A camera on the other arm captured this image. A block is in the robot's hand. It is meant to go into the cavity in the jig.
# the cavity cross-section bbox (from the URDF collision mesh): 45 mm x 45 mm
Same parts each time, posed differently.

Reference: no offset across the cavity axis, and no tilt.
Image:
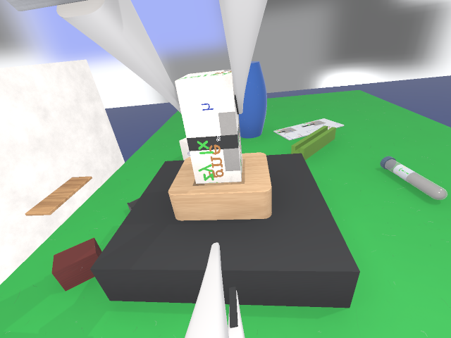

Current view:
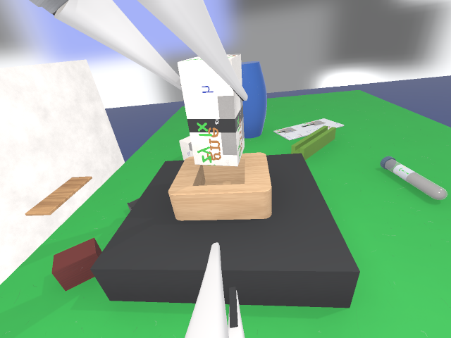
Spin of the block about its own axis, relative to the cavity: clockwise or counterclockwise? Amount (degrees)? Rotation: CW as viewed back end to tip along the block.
clockwise, 8 degrees
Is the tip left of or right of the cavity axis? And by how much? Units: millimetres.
right, 2.3 mm
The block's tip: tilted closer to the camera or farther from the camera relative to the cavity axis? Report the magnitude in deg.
farther, 2 degrees
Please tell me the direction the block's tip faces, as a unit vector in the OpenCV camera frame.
[0.08, 0.86, 0.50]

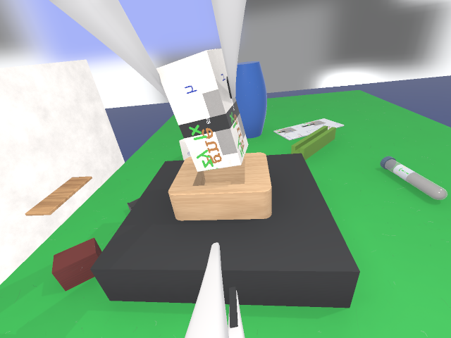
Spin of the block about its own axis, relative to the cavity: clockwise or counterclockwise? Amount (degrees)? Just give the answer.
clockwise, 8 degrees
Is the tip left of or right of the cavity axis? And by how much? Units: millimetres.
right, 4.7 mm
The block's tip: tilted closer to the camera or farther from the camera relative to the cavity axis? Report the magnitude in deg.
closer, 4 degrees
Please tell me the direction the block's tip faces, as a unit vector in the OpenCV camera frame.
[0.29, 0.86, 0.41]

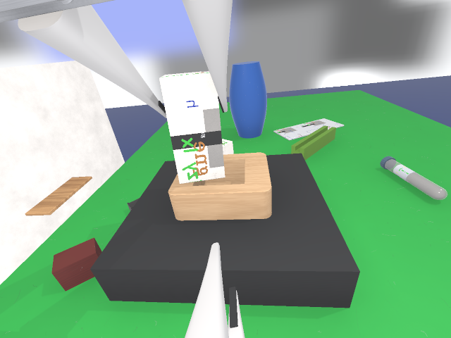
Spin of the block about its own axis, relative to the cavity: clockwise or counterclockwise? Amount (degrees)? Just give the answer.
counterclockwise, 14 degrees
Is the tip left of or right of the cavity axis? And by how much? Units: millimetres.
left, 18.1 mm
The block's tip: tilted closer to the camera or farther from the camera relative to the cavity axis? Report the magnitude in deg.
closer, 2 degrees
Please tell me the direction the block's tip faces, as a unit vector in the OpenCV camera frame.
[0.07, 0.90, 0.44]

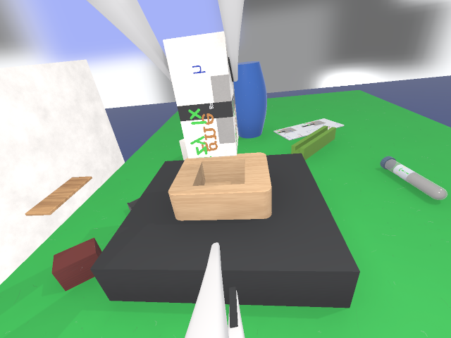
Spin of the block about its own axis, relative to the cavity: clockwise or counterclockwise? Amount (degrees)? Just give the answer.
0 degrees
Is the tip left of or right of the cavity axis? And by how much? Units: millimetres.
left, 1.9 mm
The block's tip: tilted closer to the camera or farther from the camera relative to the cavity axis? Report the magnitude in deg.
0 degrees
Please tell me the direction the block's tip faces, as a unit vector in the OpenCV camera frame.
[0.11, 0.88, 0.47]

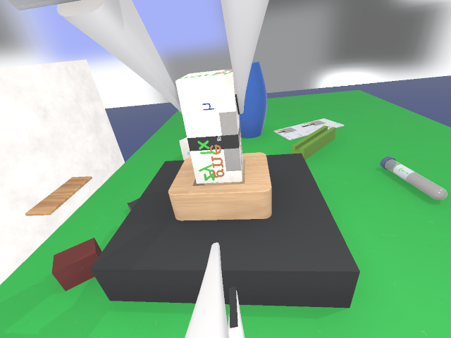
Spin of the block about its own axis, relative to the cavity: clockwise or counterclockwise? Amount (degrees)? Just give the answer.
0 degrees
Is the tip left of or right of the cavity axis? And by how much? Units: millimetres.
right, 0.5 mm
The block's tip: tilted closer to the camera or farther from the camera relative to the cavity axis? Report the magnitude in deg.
0 degrees
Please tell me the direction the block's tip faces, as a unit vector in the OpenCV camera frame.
[0.11, 0.87, 0.47]

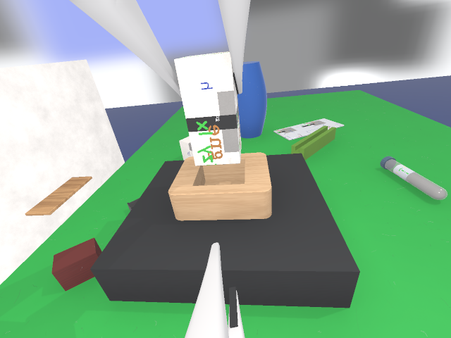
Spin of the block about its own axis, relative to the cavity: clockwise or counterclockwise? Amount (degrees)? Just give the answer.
0 degrees
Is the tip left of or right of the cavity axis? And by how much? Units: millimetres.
right, 1.3 mm
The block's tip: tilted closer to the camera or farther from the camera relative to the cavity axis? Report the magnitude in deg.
0 degrees
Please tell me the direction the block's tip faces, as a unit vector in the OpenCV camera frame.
[0.11, 0.87, 0.47]

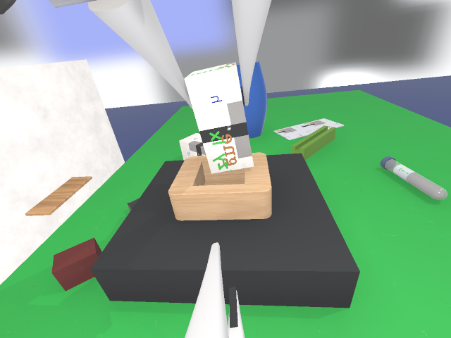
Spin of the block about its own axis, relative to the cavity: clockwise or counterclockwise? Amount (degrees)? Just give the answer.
counterclockwise, 3 degrees
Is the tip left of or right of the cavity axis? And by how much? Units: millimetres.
right, 12.4 mm
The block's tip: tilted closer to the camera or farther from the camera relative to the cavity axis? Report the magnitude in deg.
0 degrees
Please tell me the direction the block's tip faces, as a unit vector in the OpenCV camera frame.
[0.21, 0.85, 0.48]
